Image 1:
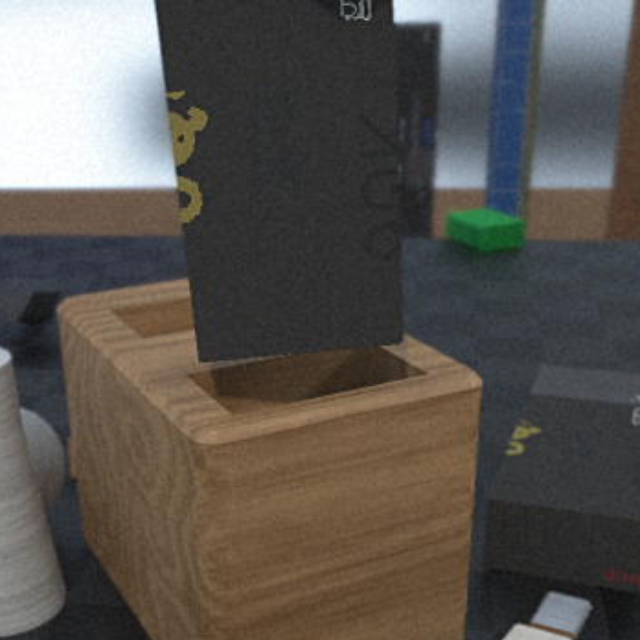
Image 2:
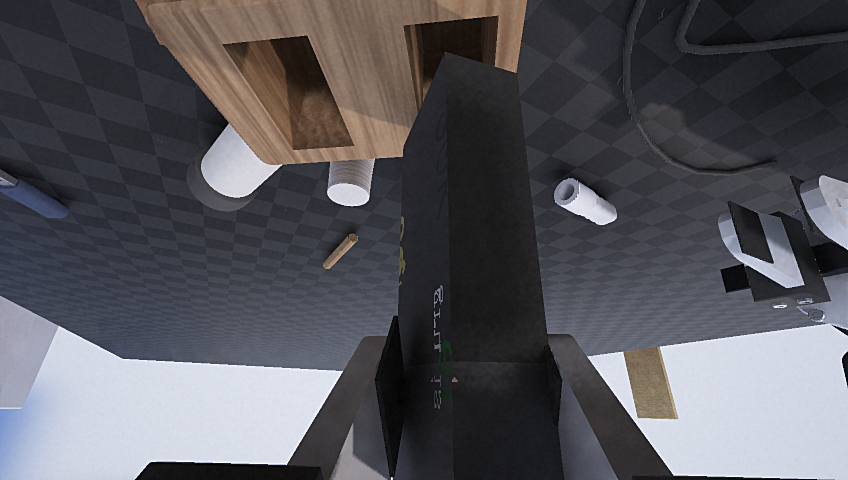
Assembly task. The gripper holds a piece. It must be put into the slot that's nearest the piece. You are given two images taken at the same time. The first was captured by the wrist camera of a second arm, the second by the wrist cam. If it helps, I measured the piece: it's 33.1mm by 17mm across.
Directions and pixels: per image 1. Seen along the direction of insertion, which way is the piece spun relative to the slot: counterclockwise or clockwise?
It's spun clockwise.

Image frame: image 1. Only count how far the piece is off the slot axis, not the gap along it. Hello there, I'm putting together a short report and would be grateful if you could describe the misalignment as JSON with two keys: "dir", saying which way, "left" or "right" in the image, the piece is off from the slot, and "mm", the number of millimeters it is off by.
{"dir": "left", "mm": 1.2}

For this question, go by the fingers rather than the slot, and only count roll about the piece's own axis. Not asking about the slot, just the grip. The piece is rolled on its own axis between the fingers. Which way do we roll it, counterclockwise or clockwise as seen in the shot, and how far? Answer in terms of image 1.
Counterclockwise, 25°

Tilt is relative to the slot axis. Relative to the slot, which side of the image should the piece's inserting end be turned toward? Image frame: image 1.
Left

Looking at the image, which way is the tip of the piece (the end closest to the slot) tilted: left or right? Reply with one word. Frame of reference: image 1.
right

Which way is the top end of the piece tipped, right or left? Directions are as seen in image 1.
It's tipped left.

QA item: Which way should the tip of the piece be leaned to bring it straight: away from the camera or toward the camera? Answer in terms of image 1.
The tip should be leaned 2° toward the camera.
